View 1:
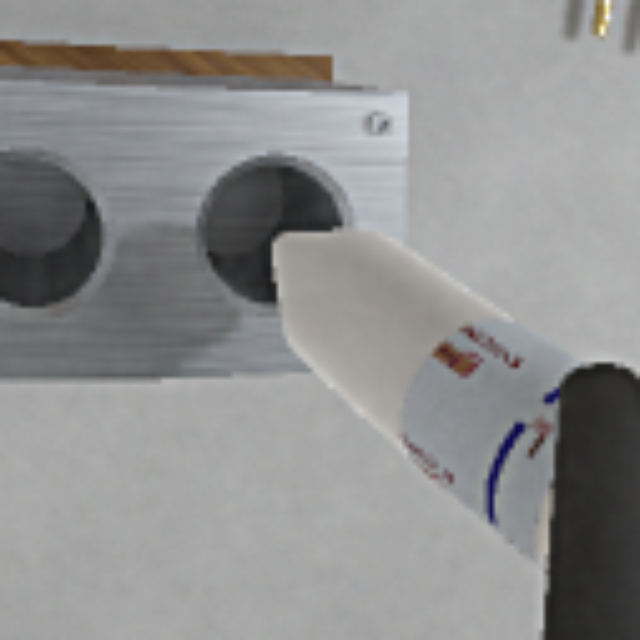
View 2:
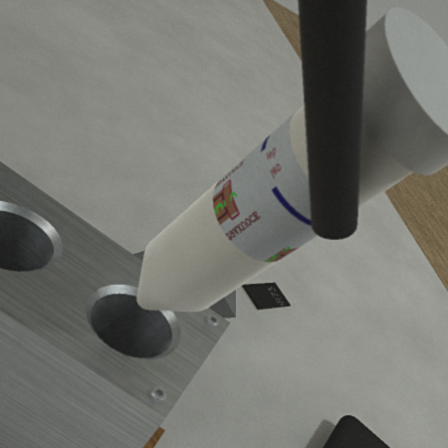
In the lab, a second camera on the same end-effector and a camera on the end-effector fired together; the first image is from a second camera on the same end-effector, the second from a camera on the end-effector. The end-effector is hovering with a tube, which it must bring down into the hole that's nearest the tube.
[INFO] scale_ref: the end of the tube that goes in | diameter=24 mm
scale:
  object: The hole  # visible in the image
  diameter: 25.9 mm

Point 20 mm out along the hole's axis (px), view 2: x=162, y=277
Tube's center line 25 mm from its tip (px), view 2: x=190, y=266
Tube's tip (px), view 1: x=286, y=248
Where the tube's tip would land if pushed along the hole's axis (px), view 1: x=274, y=238
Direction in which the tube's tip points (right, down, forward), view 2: [-0.69, 0.37, 0.62]

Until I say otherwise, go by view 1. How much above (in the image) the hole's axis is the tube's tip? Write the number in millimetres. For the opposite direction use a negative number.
-0.2
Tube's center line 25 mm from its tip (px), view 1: x=361, y=309
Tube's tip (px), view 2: x=146, y=300

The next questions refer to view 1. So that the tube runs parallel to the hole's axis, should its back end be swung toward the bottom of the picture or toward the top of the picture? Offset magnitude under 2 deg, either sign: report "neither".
Up

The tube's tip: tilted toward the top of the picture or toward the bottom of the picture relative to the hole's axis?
Up
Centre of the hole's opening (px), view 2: x=135, y=320
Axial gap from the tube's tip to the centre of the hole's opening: 9.3 mm
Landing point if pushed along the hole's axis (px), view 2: x=133, y=320

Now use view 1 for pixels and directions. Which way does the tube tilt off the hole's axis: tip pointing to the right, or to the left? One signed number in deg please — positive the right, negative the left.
-13

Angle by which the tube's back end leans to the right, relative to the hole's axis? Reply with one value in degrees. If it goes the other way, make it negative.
13
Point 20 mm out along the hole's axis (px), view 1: x=305, y=258
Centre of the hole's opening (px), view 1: x=277, y=237

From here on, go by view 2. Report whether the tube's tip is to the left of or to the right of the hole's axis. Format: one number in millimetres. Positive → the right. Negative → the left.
-0.5

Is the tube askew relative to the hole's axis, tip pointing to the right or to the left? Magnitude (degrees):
Left, 12 deg
